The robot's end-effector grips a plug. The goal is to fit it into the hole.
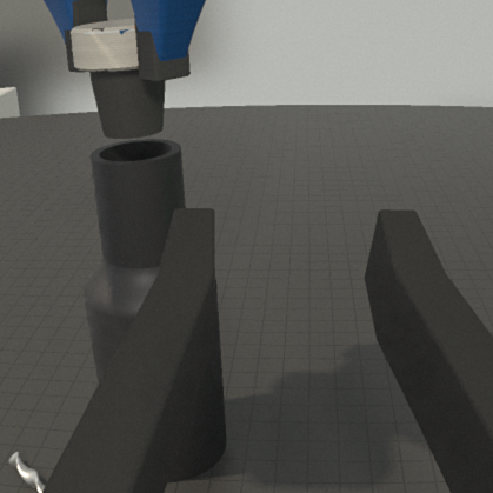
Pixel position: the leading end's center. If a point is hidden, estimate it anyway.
(133, 131)
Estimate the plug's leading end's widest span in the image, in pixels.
60 px
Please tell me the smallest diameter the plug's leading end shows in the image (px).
14 px
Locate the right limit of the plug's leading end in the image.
(163, 128)
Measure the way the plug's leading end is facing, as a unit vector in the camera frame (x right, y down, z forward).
[0.06, 0.90, 0.43]
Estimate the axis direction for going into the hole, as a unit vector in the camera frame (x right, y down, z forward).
[0.06, 0.90, 0.43]
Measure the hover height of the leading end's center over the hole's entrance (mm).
6.9 mm
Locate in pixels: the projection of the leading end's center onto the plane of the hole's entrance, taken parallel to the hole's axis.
(135, 150)
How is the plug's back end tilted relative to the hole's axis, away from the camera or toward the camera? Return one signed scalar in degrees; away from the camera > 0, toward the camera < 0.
0
